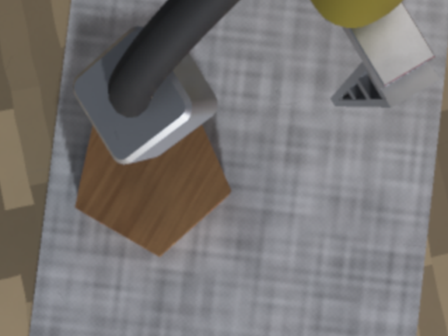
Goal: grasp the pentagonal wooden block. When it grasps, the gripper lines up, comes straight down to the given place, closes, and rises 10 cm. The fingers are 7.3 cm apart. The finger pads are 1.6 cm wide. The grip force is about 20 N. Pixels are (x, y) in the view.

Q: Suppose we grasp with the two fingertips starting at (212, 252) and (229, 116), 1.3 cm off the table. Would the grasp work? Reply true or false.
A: false
